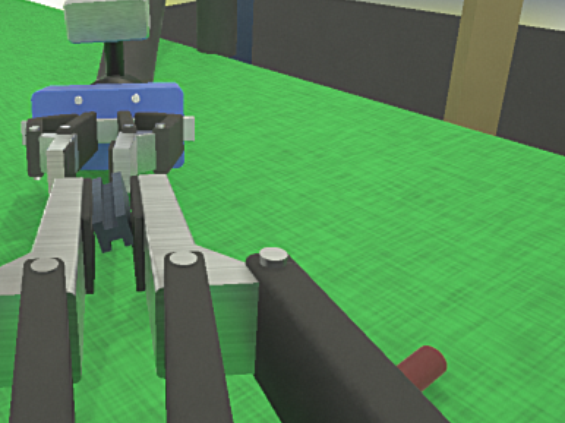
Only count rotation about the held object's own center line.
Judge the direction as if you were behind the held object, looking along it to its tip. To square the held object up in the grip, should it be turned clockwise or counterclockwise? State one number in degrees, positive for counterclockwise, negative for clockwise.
-14

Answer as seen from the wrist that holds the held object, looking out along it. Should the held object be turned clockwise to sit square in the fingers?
Yes

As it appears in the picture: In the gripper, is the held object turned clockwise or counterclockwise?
Counterclockwise

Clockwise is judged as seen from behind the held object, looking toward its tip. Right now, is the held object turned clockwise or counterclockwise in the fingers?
Counterclockwise
